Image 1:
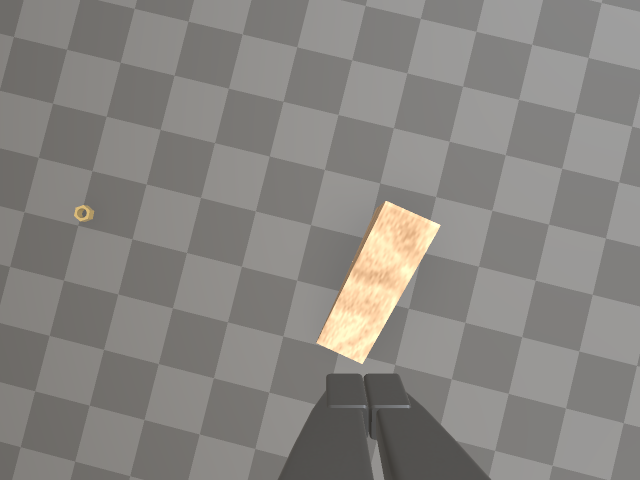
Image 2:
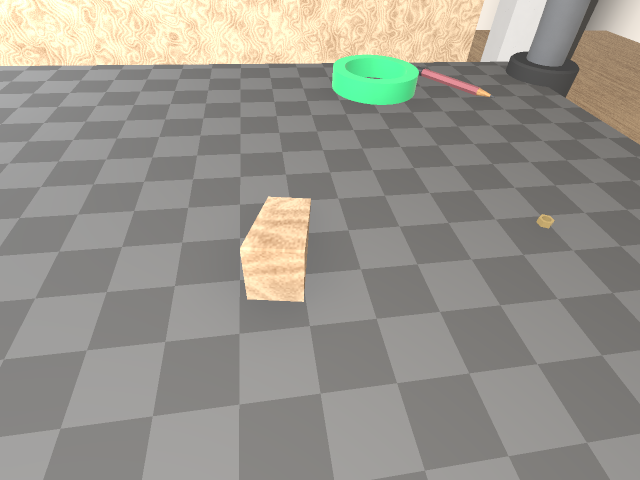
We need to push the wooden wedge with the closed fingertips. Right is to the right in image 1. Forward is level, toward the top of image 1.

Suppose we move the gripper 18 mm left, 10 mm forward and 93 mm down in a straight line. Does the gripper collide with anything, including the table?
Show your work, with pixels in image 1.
Path of the gripper's tip: (362, 388) to (311, 302)
Height above the table: 140 mm to 47 mm
Nothing is in the way.
Answer: No
